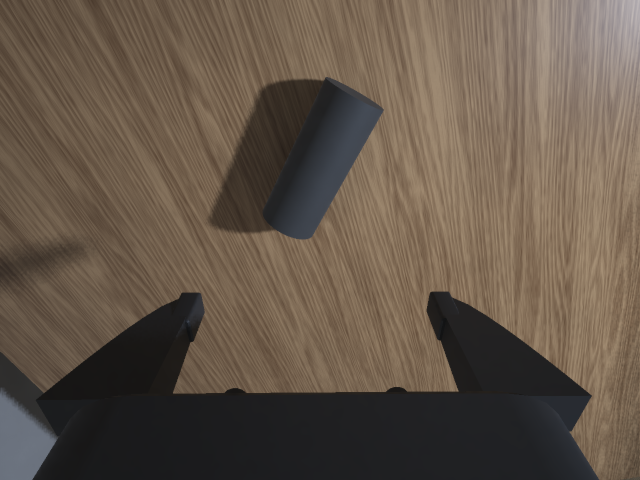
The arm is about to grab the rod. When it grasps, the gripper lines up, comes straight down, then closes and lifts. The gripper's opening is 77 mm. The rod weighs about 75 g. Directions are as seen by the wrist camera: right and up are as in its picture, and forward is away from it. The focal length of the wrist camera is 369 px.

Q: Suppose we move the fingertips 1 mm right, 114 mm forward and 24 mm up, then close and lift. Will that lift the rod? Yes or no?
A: No
